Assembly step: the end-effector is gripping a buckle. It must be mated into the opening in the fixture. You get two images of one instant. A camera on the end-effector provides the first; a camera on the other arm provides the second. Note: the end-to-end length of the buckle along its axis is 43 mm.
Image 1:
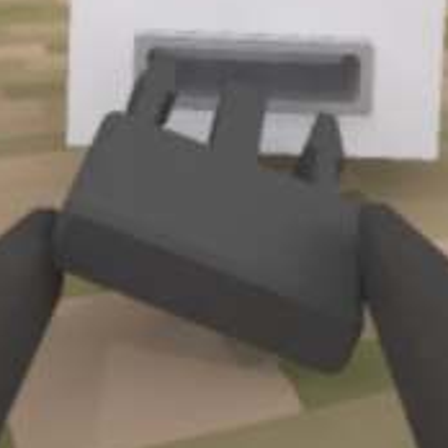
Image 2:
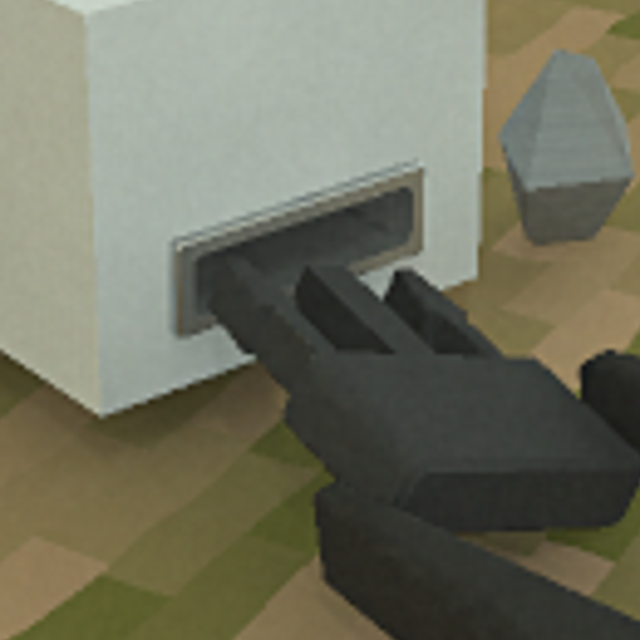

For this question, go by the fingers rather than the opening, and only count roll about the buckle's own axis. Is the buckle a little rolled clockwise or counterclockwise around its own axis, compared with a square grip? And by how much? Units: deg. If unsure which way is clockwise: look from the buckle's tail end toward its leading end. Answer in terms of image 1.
clockwise, 21°

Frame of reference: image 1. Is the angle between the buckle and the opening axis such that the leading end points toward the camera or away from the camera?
toward

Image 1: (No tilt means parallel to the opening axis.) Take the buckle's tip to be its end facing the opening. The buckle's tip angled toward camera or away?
toward

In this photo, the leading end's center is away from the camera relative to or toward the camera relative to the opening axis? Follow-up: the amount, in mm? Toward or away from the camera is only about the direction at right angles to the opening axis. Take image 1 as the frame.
away, 3.0 mm

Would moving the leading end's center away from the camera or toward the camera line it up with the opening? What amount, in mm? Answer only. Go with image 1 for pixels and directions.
toward, 3.0 mm

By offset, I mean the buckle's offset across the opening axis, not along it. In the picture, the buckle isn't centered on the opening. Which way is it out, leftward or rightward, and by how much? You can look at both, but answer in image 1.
Leftward, 2.1 mm

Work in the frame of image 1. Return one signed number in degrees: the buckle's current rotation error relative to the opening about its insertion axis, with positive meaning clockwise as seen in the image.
18

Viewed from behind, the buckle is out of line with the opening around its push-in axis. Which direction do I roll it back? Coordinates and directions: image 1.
Counterclockwise
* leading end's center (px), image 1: (241, 102)
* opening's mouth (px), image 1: (253, 75)
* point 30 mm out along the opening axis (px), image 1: (259, 148)
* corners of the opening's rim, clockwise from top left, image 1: (147, 46), (361, 54), (359, 103), (145, 95)
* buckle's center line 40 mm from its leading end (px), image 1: (205, 278)
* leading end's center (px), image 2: (314, 288)
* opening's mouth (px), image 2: (307, 249)
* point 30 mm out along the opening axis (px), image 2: (479, 339)
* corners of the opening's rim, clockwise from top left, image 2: (193, 257), (413, 183), (412, 242), (194, 319)
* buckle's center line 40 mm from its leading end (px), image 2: (511, 486)
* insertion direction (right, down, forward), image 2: [-0.53, -0.36, 0.77]
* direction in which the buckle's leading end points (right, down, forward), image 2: [-0.43, -0.54, 0.72]
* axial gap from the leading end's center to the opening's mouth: 3.5 mm
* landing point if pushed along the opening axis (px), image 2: (295, 278)
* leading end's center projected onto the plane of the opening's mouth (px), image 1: (241, 94)
